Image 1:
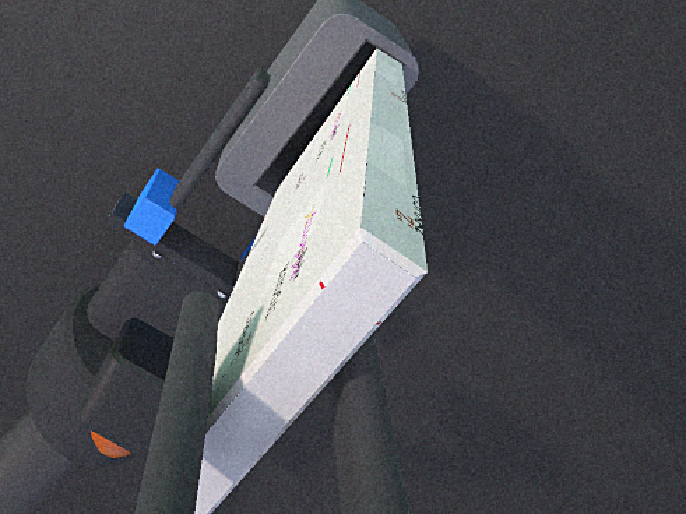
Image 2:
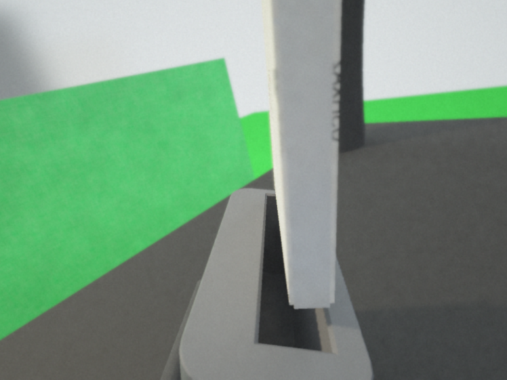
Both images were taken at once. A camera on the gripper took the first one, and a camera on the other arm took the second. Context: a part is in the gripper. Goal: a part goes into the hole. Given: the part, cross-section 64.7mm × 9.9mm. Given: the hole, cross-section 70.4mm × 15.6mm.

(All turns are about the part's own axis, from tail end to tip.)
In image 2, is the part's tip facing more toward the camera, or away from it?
Away

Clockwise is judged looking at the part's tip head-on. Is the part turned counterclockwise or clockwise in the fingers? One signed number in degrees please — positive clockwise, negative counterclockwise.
-27

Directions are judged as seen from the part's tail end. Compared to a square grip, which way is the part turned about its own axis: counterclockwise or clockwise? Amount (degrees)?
Clockwise, 27 degrees
